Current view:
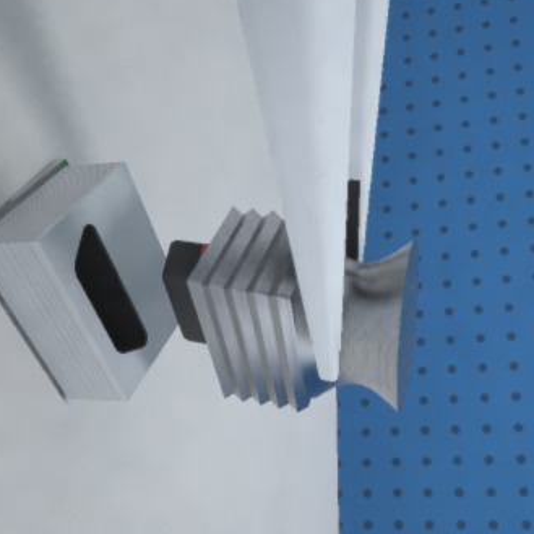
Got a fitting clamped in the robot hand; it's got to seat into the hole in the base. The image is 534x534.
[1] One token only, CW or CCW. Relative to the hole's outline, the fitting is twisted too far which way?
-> CCW
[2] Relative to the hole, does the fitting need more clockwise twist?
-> Yes.
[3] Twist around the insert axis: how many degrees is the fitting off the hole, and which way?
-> 7°, counterclockwise
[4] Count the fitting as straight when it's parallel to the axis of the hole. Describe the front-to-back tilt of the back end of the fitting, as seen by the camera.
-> Leaning away from the camera
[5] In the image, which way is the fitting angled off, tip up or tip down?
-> Tip up
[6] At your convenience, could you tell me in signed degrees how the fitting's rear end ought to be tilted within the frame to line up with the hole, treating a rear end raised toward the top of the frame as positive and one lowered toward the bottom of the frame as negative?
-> +9°
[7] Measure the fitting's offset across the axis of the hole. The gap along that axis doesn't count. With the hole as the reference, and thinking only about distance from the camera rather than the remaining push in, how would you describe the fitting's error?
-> Further from the camera than the target
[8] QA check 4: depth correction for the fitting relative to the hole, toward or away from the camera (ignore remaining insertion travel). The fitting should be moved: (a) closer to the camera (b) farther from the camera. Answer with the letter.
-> a
